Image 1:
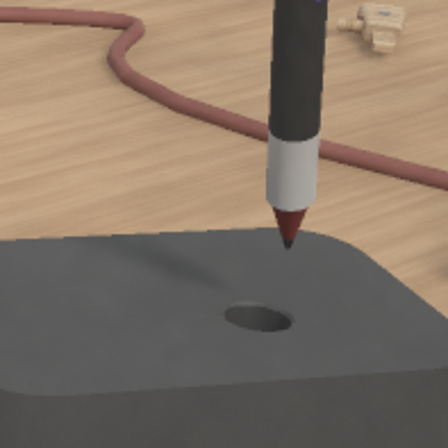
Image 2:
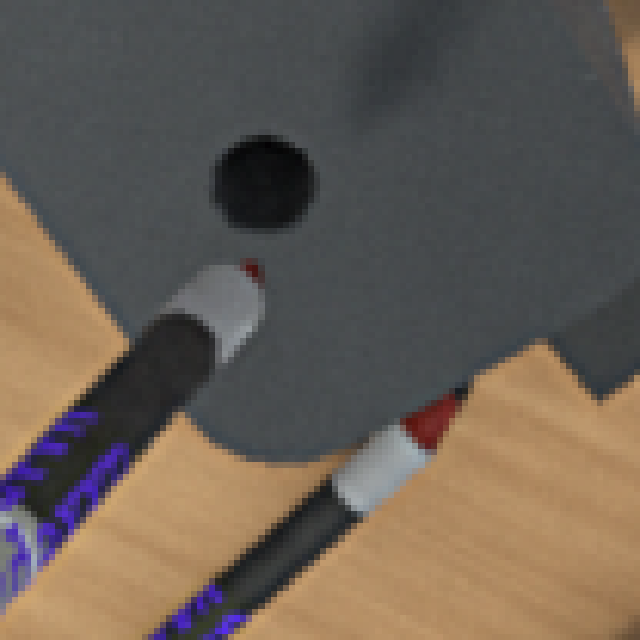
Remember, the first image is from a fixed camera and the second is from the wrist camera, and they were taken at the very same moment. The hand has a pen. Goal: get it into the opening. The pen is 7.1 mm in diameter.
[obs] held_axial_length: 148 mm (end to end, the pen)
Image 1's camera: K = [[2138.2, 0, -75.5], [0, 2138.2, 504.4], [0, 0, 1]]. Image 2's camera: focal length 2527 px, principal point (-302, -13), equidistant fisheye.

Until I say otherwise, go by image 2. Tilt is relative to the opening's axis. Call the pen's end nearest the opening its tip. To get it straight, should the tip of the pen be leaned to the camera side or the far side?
Lean it 4° to the camera side.

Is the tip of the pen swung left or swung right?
It's swung right.

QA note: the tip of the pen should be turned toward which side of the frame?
Left

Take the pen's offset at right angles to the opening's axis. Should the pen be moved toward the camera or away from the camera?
toward the camera

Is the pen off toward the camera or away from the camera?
away from the camera

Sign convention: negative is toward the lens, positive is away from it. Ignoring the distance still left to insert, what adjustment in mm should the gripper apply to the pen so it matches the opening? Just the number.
-2.6
